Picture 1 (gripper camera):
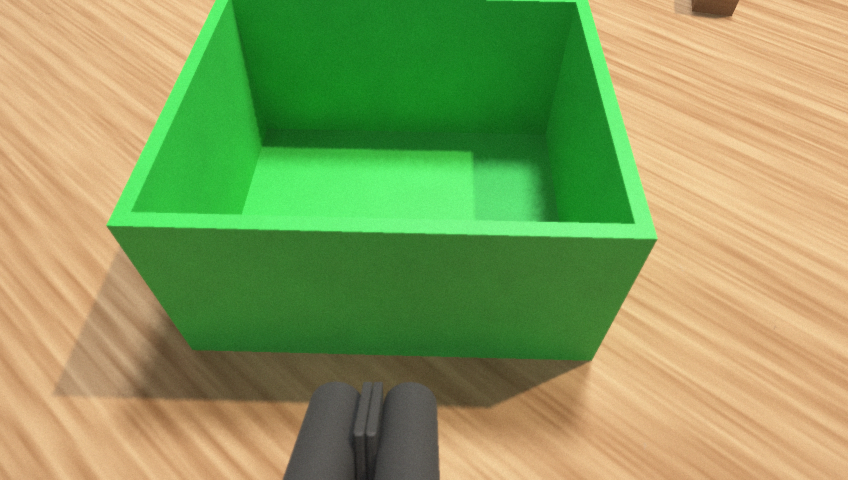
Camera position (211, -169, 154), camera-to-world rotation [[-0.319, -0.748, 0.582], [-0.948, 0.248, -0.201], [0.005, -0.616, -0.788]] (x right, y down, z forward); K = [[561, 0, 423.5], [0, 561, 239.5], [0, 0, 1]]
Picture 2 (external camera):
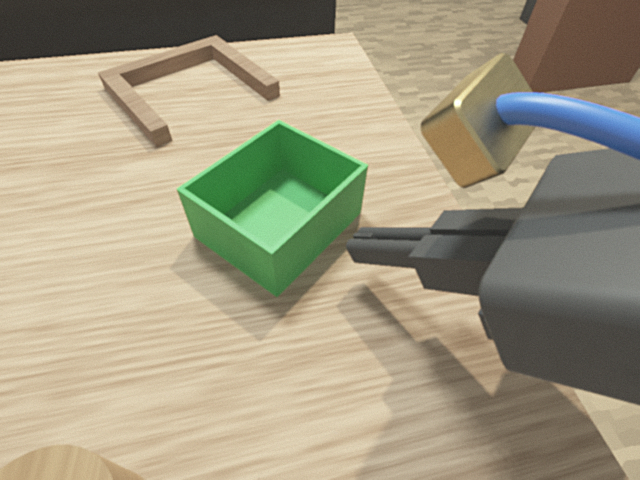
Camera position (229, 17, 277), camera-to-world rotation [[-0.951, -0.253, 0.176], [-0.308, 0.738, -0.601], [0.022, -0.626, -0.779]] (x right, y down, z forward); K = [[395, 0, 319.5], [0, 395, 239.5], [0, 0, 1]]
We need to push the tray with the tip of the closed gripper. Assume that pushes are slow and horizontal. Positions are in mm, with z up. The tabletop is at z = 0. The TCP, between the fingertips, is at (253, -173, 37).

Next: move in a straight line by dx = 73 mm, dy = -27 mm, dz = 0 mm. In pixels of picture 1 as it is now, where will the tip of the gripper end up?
(397, 163)

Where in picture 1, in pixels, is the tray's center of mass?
(398, 180)

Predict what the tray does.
It slides along with almost no turn.

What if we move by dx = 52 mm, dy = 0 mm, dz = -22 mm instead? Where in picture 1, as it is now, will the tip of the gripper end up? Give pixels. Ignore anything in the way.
(332, 286)

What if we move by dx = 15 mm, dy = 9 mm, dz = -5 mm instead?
(320, 385)

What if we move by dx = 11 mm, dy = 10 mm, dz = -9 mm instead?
(323, 406)
